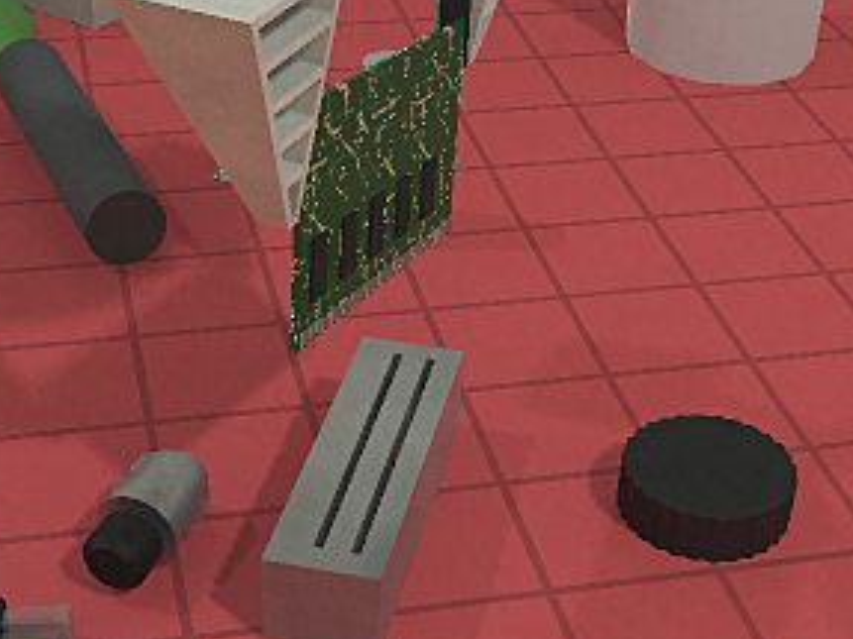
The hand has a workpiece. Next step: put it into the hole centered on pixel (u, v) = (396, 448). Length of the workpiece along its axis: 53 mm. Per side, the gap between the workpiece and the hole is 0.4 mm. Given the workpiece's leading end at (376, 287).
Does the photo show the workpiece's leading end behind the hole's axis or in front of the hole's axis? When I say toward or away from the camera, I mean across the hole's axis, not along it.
behind
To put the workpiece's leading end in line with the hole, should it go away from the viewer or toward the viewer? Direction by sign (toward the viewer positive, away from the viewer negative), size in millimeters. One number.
3
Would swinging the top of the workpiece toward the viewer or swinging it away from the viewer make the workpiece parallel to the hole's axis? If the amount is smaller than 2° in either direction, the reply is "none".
toward
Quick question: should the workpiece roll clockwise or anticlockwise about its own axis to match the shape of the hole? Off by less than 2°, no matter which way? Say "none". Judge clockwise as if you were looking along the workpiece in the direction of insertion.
anticlockwise
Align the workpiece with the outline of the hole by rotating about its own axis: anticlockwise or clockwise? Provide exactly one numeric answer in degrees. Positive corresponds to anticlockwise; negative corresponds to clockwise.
12
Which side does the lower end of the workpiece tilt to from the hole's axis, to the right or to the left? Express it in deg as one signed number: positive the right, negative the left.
-2
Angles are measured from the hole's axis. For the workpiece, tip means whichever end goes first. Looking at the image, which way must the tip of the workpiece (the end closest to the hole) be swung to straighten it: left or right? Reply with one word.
right
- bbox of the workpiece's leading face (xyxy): [293, 233, 446, 350]
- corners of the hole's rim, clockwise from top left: (425, 360), (434, 362), (361, 551), (351, 549)
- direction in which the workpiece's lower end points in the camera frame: [-0.07, 0.87, 0.48]
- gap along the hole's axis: 43 mm
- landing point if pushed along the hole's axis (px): (372, 439)
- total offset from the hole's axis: 7 mm
